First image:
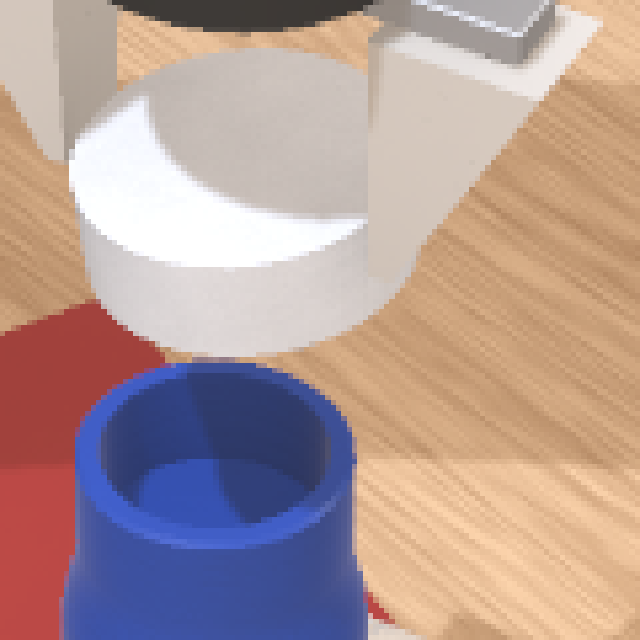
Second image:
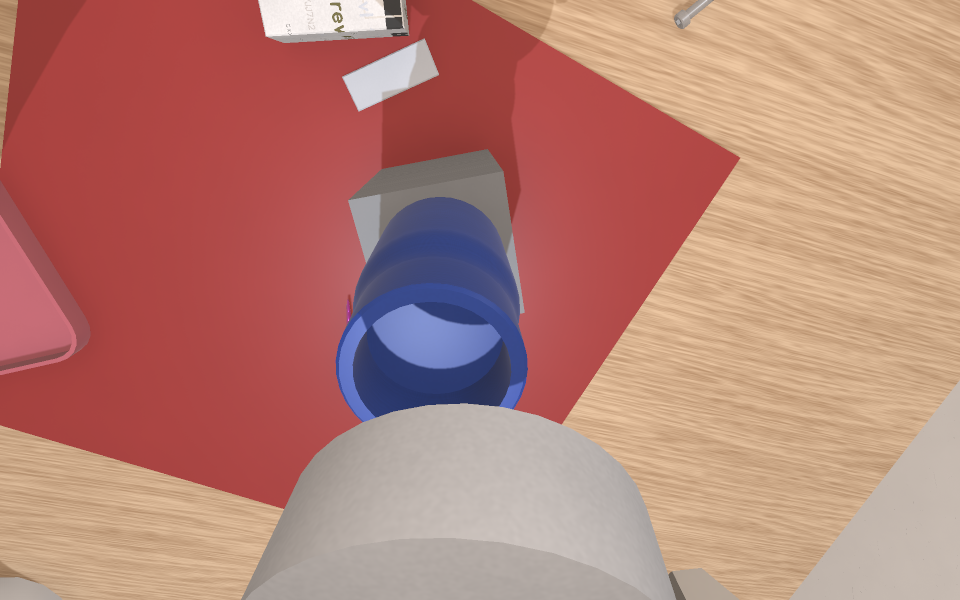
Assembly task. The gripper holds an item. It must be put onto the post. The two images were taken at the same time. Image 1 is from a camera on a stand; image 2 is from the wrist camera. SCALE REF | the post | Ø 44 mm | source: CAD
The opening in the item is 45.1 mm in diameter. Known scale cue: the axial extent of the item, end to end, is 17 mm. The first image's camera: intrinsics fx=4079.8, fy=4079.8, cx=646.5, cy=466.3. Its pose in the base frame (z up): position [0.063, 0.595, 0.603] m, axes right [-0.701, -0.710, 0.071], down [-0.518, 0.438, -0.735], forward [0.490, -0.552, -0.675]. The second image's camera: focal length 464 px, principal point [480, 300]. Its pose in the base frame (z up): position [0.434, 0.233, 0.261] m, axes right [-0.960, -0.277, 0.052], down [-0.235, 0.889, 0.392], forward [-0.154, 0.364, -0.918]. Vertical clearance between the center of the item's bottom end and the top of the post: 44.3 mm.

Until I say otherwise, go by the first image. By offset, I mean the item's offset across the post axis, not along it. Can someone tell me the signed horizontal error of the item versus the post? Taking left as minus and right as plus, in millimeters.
+6 mm
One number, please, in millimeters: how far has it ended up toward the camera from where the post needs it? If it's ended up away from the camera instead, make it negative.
+4 mm
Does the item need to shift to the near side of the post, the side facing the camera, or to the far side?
far
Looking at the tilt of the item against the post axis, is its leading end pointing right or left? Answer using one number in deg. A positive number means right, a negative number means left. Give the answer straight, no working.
7
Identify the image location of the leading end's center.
[254, 245]
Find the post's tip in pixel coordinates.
[215, 448]
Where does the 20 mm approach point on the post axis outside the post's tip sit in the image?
[215, 352]
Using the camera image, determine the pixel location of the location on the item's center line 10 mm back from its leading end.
[246, 193]
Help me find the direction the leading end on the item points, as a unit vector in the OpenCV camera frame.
[0.05, 0.72, 0.69]
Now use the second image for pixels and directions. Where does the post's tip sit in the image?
[432, 374]
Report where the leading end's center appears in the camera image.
[467, 540]
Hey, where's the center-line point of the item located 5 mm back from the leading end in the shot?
[465, 574]
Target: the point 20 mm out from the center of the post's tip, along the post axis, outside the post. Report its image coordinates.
[428, 431]
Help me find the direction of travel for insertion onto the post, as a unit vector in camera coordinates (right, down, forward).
[-0.05, -0.39, 0.92]
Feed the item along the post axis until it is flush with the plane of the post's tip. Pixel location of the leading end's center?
[462, 372]
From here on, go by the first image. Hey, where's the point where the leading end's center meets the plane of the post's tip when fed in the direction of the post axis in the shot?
[252, 464]
